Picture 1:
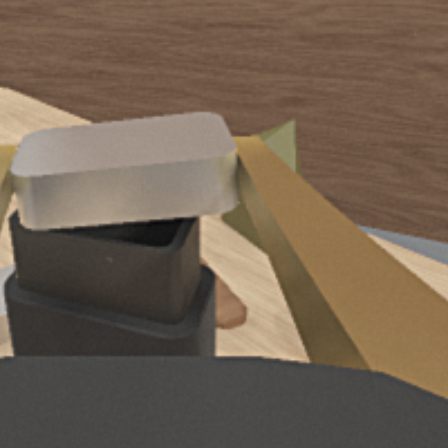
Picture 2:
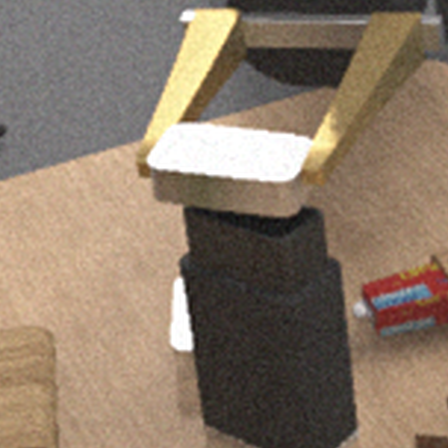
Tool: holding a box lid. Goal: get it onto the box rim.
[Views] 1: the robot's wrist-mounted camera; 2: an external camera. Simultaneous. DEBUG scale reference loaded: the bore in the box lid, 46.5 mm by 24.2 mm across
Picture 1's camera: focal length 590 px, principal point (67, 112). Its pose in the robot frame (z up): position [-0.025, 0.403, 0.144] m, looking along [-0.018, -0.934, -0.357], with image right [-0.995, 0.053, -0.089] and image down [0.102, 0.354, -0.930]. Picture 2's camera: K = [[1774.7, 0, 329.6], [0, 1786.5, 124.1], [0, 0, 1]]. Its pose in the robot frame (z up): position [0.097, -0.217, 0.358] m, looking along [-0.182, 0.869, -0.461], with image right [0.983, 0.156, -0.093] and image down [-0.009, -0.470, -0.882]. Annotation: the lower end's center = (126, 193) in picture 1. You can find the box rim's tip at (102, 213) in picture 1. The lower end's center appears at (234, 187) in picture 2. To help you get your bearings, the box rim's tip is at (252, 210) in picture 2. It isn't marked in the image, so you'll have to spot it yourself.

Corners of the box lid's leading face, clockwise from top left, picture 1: (32, 177), (221, 158), (244, 212), (17, 233)
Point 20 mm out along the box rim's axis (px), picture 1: (97, 141)
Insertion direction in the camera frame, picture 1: [0.09, 0.93, 0.36]
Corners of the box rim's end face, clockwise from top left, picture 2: (177, 209), (222, 178), (327, 211), (283, 244)
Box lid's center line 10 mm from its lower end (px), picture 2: (231, 161)
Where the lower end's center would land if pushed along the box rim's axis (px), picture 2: (236, 205)
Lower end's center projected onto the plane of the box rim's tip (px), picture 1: (128, 217)
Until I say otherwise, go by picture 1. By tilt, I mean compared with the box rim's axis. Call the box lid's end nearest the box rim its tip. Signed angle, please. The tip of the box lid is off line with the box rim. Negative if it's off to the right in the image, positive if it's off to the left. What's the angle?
-3°
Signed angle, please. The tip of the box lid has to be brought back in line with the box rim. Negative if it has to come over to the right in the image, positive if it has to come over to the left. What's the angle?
3°
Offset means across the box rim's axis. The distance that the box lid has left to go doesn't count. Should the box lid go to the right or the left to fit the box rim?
It should go to the left.
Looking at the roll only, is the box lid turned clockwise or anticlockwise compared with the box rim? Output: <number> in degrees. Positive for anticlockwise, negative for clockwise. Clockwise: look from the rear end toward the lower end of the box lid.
21
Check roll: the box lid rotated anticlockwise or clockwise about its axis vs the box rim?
Anticlockwise
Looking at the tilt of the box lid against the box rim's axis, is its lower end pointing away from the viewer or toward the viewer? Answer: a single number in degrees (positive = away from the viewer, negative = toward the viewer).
-1
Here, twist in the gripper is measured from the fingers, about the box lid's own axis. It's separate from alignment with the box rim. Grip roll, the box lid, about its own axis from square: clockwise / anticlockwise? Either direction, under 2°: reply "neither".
neither
